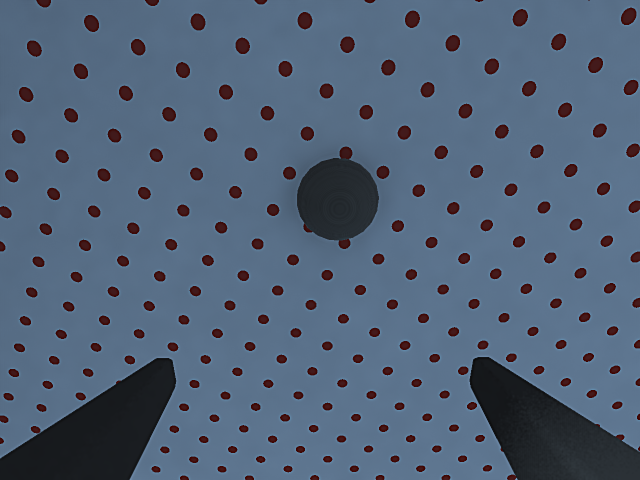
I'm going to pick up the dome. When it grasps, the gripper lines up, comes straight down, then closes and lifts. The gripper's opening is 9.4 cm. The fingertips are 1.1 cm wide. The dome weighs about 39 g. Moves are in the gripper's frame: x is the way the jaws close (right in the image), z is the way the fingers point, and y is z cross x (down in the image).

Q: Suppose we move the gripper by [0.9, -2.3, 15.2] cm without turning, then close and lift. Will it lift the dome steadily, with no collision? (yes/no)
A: yes

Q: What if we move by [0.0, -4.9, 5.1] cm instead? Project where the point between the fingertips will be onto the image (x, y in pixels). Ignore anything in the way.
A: [321, 189]

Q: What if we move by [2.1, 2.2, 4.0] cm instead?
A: [368, 348]
